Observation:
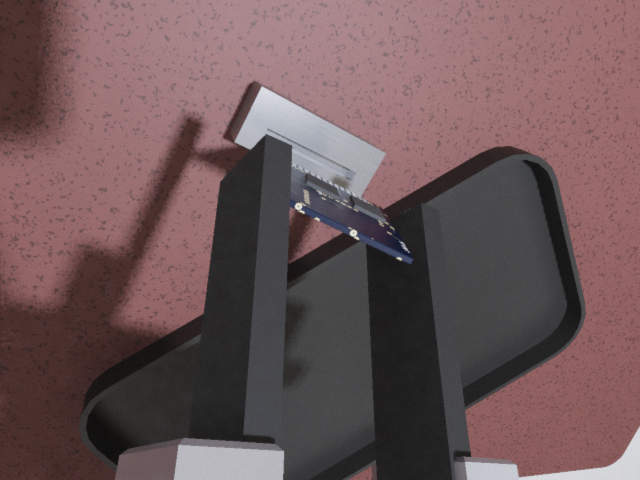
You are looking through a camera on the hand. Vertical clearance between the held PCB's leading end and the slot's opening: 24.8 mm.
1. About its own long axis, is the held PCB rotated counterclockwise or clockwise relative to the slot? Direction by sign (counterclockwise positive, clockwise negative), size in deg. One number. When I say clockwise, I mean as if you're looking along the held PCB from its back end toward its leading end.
1
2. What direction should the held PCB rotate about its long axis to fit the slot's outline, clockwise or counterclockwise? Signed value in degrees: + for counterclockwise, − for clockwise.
-1
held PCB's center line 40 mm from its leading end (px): [344, 227]
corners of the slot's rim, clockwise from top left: [267, 128], [356, 172], [351, 180], [263, 137]
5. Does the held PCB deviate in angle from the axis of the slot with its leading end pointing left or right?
right
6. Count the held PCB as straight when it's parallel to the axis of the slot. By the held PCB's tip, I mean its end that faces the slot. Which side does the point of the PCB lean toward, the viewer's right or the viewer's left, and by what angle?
The viewer's right, 12°
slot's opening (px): [311, 155]
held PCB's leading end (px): [331, 184]
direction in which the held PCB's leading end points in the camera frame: [-0.05, -0.32, 0.94]
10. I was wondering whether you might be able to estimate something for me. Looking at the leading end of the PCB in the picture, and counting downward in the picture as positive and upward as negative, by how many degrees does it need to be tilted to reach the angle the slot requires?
-6°
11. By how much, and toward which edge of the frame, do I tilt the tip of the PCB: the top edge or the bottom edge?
6° toward the top edge
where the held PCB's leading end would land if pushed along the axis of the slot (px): [310, 160]
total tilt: 14°
